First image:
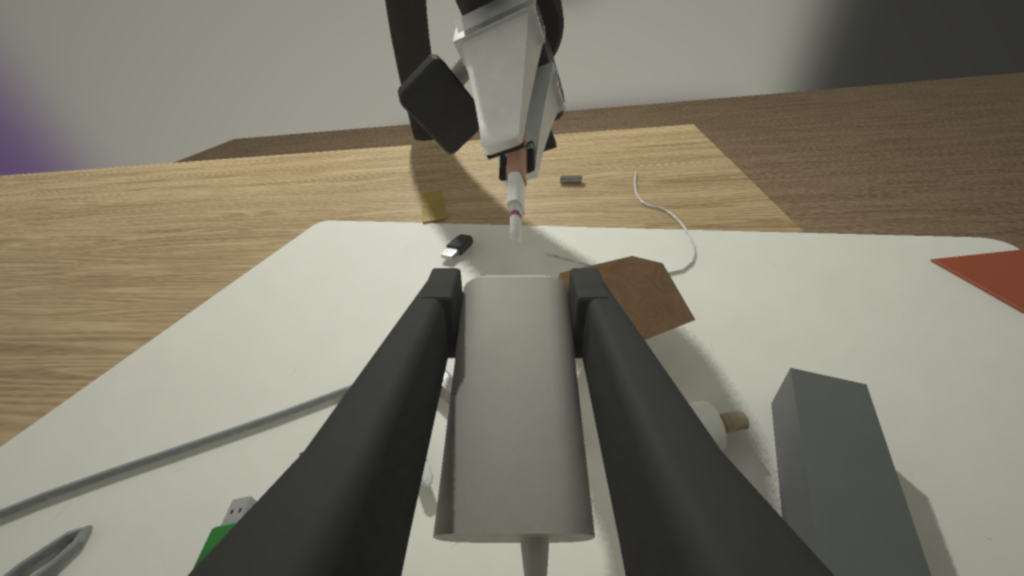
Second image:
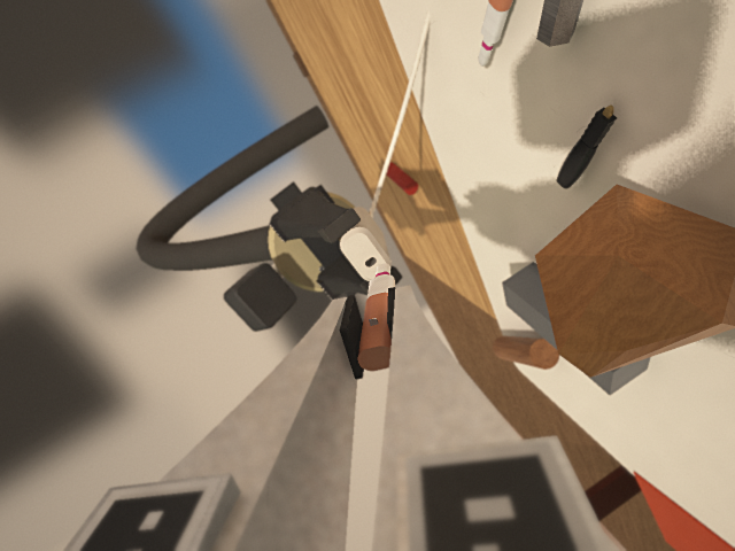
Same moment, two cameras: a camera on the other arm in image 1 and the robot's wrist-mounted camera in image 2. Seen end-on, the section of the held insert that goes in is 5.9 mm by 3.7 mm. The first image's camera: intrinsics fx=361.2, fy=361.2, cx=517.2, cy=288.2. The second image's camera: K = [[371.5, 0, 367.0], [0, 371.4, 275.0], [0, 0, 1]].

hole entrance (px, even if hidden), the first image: x=528, y=290
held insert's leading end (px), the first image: x=515, y=242
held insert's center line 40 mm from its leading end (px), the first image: x=516, y=168
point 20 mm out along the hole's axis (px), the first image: x=527, y=242
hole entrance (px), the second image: x=370, y=262
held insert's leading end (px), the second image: x=383, y=265
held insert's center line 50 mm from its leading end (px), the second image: x=378, y=332
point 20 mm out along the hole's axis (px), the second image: x=372, y=276
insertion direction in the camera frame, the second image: [-0.03, -0.34, 0.94]
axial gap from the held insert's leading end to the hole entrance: 29.0 mm
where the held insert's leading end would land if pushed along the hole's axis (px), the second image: x=379, y=246
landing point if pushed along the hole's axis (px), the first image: x=515, y=306
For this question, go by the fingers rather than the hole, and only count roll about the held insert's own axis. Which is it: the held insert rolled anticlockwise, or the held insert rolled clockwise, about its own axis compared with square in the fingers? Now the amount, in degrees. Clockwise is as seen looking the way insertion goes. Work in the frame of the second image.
anticlockwise, 4°
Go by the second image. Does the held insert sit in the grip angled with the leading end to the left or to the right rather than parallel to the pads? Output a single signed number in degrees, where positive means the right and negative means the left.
0
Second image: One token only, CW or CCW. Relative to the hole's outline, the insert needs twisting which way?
CCW
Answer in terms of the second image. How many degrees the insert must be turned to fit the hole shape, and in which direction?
18° counterclockwise
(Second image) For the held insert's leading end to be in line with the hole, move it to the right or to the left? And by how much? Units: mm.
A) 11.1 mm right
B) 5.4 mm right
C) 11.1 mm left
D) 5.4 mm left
D
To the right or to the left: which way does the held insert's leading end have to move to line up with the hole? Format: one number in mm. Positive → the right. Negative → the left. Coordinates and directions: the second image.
-5.4
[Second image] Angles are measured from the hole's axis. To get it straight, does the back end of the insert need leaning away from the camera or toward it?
Toward the camera
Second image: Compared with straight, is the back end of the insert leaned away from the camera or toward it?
Away from the camera
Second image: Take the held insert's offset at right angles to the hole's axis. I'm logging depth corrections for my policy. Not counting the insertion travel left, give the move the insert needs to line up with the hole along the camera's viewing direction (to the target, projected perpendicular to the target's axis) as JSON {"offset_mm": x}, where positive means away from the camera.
{"offset_mm": 7.1}
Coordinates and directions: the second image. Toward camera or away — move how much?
7.1 mm away from the camera.
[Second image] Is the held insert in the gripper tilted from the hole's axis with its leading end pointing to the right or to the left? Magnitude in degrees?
right, 6°
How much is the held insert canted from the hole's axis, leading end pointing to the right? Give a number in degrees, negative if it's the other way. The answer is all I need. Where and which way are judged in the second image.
6
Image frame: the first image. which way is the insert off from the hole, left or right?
left
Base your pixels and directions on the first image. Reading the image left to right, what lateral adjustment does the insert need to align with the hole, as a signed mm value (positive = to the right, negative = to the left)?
+4.1 mm
